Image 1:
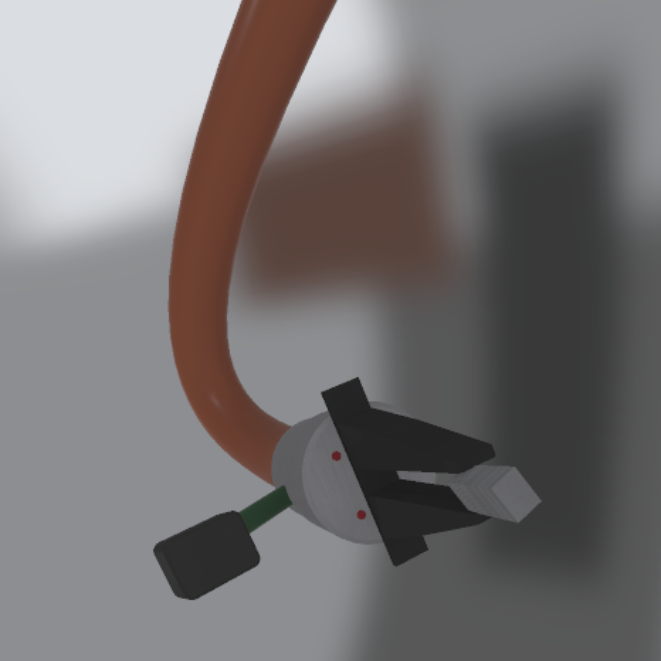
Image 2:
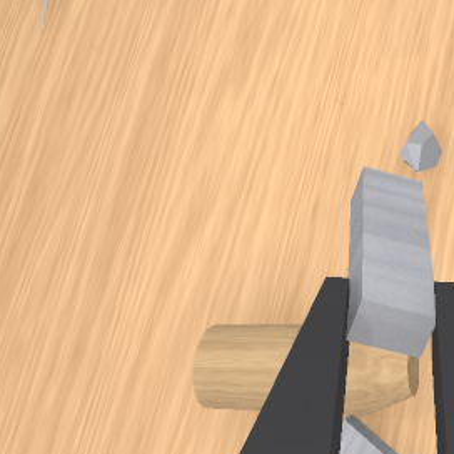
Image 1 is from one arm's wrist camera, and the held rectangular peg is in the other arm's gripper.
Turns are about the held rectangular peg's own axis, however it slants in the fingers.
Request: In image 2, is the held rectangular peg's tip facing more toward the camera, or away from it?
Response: Away
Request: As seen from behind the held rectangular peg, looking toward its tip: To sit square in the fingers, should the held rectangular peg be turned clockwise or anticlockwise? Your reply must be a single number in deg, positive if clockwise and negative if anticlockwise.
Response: -17.2
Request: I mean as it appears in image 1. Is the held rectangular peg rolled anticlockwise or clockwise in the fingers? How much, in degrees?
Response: Anticlockwise, 17.2°
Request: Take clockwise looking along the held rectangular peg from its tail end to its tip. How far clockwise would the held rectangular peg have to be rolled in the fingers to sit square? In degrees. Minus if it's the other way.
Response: -17.2
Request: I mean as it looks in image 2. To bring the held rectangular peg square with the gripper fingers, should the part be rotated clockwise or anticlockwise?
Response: Anticlockwise
